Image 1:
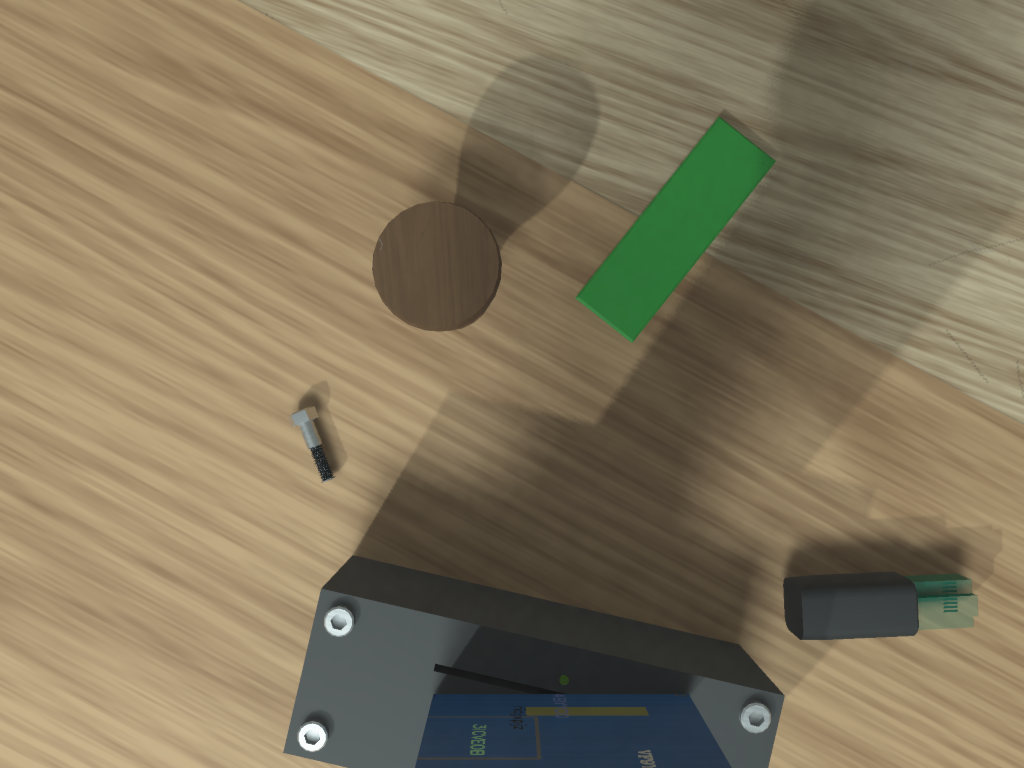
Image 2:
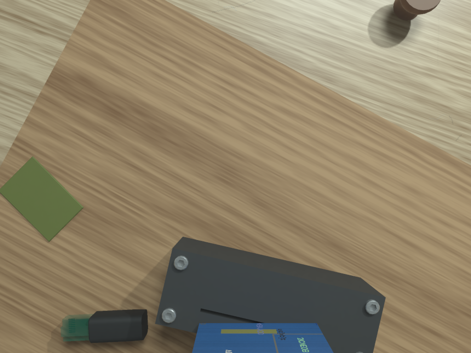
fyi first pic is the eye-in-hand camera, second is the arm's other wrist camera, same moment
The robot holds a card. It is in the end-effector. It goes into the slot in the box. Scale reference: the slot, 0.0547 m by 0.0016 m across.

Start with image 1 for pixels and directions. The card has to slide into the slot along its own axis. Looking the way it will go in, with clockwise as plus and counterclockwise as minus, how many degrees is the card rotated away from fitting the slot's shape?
-13°
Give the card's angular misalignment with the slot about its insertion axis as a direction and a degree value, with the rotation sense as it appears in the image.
anticlockwise 13 deg
